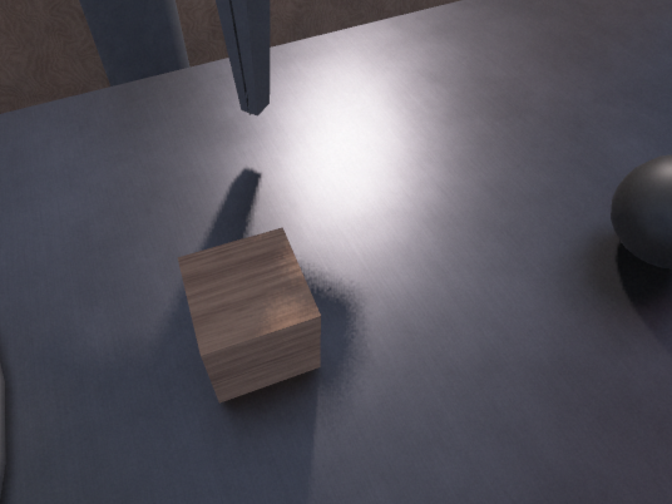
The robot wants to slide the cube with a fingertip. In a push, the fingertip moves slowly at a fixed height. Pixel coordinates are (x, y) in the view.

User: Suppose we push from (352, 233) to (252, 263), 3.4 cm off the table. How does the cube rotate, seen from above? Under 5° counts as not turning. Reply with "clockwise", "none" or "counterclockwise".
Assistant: counterclockwise
